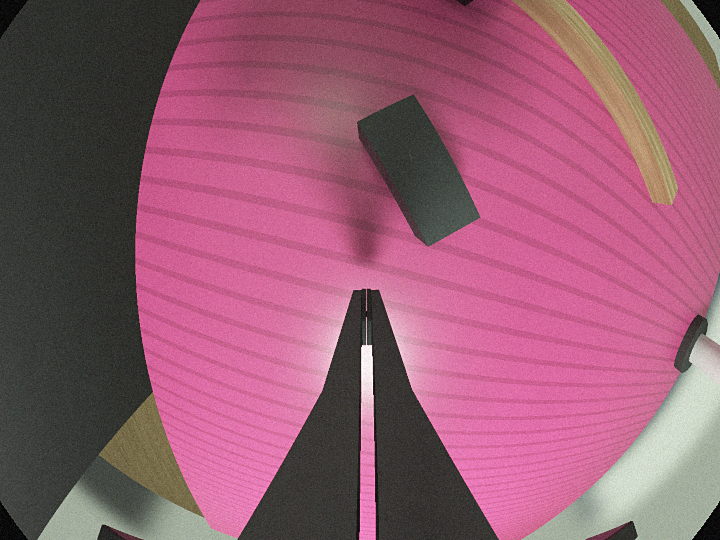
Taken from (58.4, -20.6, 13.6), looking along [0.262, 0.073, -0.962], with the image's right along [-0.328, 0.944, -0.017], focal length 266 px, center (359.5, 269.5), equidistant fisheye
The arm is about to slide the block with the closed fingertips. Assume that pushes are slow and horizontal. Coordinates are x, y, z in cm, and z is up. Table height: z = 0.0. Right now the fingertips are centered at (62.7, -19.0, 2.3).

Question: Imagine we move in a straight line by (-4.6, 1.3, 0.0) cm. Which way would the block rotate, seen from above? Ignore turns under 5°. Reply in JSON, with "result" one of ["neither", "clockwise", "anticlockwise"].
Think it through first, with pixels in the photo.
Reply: The push goes from (366, 300) to (431, 216).
In the photo, it goes mostly up.
The center of mass is at (415, 171). Projected to the push's height, it's at (419, 170).
The push's line passes right of the center of mass.
Pushing up, right of the center of mass, turns it counterclockwise.
Answer: {"result": "anticlockwise"}
